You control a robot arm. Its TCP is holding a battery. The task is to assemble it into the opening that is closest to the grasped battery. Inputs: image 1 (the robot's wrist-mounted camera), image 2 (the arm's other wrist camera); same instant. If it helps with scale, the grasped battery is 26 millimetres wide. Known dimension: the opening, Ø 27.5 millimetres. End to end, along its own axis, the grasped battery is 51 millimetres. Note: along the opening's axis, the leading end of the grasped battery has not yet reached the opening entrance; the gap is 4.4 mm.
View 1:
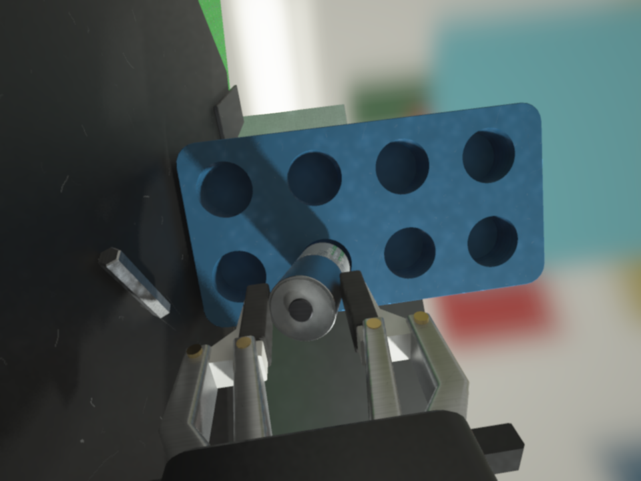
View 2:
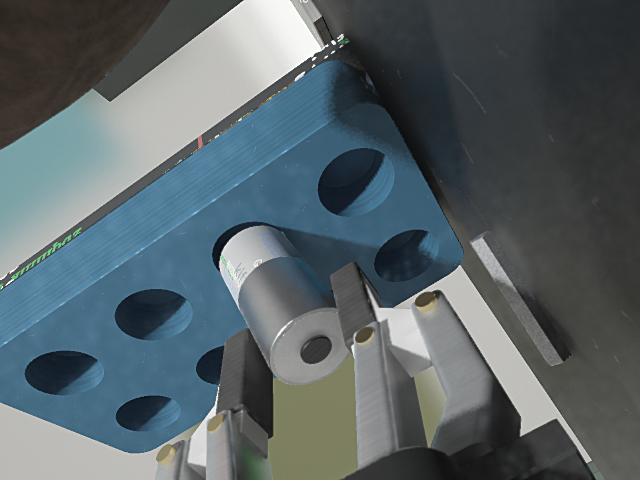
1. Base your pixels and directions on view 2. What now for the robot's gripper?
Swing the battery's tail end 11.6 degrees to the left and 8.3 degrees further from the camera, pivoting on its tip. Move the battery 1 mm to the left and 1 mm further from the camera. Then slide it straight in.
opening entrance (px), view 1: (325, 265)
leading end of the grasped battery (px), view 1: (323, 267)
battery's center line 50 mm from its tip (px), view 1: (301, 309)
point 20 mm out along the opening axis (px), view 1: (328, 275)
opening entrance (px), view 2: (251, 252)
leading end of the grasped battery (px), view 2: (255, 258)
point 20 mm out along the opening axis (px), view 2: (259, 291)
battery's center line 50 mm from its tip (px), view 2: (315, 348)
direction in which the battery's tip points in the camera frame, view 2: [-0.42, -0.45, 0.79]
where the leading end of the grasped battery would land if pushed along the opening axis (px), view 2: (254, 250)
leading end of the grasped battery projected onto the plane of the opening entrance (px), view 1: (323, 265)
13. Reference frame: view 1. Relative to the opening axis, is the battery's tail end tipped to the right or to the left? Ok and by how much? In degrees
left, 13.7 degrees
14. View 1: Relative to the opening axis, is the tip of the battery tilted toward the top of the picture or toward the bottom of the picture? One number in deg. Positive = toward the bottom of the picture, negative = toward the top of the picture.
-3.8
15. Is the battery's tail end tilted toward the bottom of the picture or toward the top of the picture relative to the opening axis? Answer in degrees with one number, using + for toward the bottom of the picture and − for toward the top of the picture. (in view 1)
3.8
